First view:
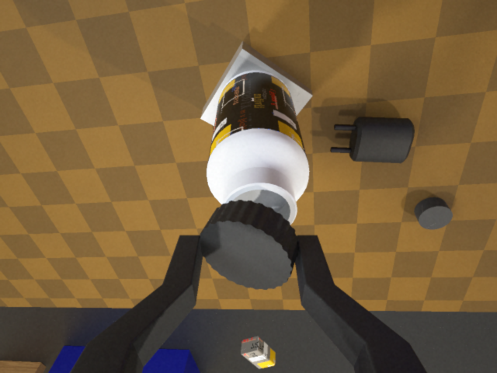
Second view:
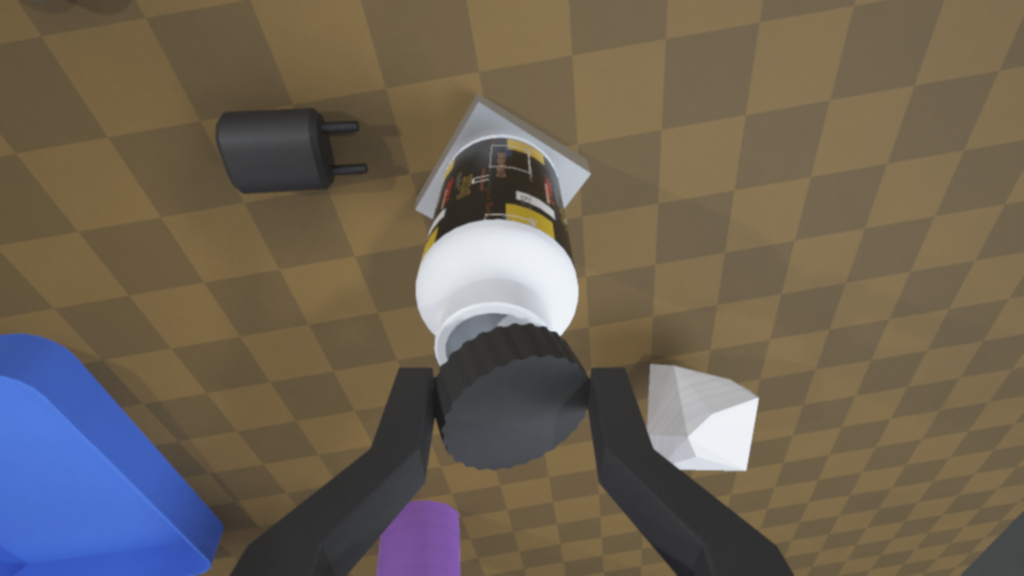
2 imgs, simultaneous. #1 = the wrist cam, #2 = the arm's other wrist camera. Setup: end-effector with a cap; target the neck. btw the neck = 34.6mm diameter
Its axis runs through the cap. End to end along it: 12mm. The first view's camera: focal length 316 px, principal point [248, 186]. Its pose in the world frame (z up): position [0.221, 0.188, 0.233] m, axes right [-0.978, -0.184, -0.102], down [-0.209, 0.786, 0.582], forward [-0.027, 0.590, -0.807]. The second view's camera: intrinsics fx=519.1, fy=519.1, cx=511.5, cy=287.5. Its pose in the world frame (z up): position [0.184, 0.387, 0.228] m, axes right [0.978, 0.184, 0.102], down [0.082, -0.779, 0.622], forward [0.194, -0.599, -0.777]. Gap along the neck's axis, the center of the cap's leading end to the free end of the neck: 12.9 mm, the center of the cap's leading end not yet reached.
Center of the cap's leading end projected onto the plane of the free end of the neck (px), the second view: [504, 349]

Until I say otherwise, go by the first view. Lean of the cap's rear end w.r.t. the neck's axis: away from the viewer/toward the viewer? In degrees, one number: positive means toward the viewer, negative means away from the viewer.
1
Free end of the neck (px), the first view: [259, 213]

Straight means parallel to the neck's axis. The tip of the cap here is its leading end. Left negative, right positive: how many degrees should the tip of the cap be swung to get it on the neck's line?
-19°

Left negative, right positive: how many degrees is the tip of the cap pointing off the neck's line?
19°

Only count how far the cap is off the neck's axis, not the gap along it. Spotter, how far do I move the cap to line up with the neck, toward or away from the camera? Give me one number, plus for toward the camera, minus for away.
+0.8 mm

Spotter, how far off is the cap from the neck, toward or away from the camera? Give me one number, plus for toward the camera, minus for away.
-0.8 mm
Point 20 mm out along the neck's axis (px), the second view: [492, 404]
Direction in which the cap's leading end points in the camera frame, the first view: [0.33, -0.59, 0.74]
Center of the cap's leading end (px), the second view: [504, 382]
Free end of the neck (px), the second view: [494, 352]
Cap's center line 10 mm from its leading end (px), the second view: [516, 409]
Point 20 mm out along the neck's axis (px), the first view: [260, 247]
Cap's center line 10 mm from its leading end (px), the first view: [245, 253]
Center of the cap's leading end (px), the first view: [253, 235]
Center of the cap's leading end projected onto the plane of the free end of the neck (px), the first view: [253, 214]

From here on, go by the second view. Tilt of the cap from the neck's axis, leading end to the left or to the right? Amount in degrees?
19° left
